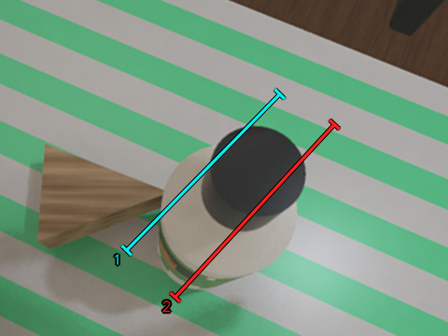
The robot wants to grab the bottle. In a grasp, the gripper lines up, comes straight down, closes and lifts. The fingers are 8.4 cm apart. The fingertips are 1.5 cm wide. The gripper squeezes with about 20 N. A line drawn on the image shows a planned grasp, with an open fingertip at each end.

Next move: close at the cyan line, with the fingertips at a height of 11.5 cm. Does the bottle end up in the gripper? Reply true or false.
false
